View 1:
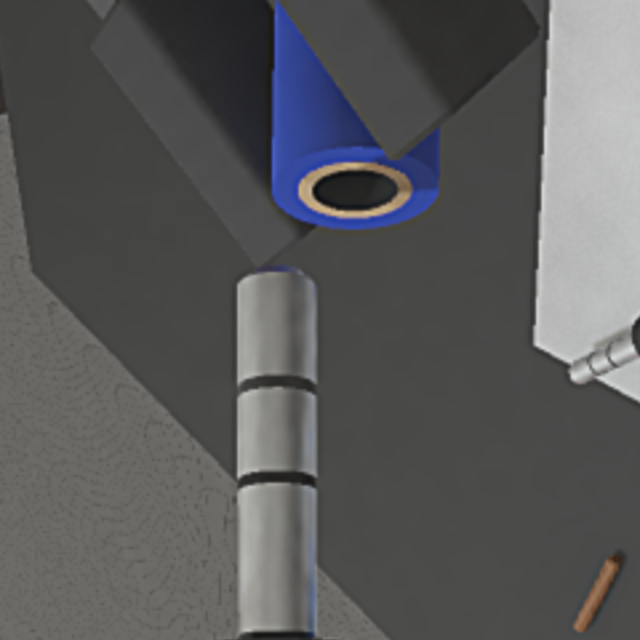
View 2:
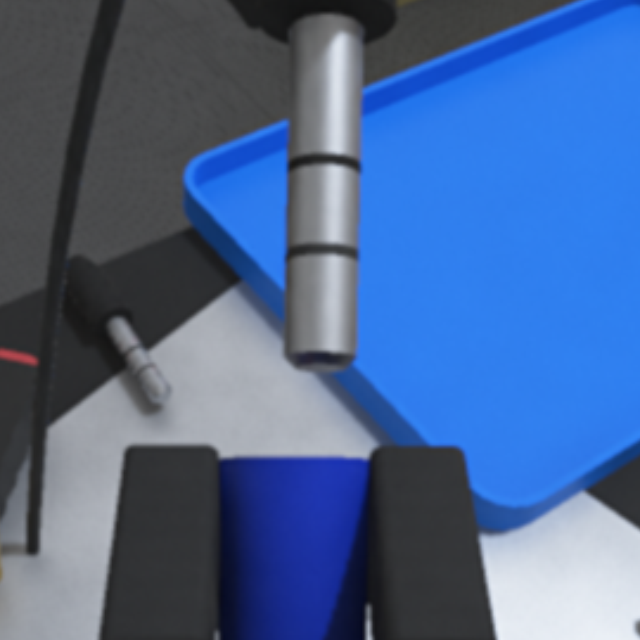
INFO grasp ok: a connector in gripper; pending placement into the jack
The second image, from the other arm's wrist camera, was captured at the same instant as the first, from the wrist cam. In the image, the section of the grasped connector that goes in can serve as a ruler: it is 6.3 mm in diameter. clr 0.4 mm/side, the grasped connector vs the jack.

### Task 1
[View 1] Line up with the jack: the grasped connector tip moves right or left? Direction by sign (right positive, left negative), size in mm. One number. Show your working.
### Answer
Tip at (276, 275), jack at (355, 190)
Gap along the axis ≈ 7.6 mm
Pushed straight in, it lands at (278, 183)
Its miss has a component of 76.9 px left
Scale that way ≈ 12.3 px/mm
Offset = 76.9 / 12.3 = 6.3 mm
So: 6.3
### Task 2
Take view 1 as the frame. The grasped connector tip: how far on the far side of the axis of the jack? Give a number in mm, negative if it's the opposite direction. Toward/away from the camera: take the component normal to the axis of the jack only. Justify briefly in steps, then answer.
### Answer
View 1: tip at (276, 275), jack at (355, 190)
View 2: tip at (320, 368), jack at (294, 459)
Let g be the gap along the axis, d the offset away from view 1's camera, and s the offset to the right in view 1
s ≈ -6.3 mm
In view 1 it looks 6.2 mm out along the axis: 0.9 g + 0.44 d + 0.01 s = 6.2
In view 2 it looks 2.2 mm across the axis (right is positive): 0.87 d - 0.5 s = 2.2
Solving: g = 7.5 mm, d = -1.1 mm
So: -1.1
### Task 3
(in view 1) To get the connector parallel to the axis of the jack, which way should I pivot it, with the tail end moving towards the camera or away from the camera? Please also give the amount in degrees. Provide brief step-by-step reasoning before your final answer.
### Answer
Tip at (276, 275)
20 mm back along its center line: (277, 523)
If it were straight, that would be at (271, 521)
The difference has a component of 1.6 px away from the camera
At about 2.96 px/mm, that's 1.6 / 2.96 = 0.5 mm
Its tail end leans asin(0.5 / 20) = 1° that way, so its tip points towards the camera
So: 1 degree towards
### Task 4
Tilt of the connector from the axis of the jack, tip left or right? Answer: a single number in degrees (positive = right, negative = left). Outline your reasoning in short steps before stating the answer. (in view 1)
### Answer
Tip at (276, 275)
20 mm back along its center line: (277, 523)
If it were straight, that would be at (271, 521)
The difference has a component of 5.6 px right
At about 12.4 px/mm, that's 5.6 / 12.4 = 0.5 mm
Its tail end leans asin(0.5 / 20) = 1° that way, so its tip points left
So: -1
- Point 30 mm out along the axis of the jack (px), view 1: (348, 555)
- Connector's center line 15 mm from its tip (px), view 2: (323, 194)
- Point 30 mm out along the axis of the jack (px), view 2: (296, 127)
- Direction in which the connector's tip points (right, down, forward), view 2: [-0.02, 1.00, 0.00]
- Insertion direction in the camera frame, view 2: [-0.01, 1.00, 0.03]
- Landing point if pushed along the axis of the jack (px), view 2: (319, 456)
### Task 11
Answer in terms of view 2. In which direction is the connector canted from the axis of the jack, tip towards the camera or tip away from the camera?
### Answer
Towards
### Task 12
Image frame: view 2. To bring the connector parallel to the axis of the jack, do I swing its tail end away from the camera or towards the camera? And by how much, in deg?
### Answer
2 degrees towards
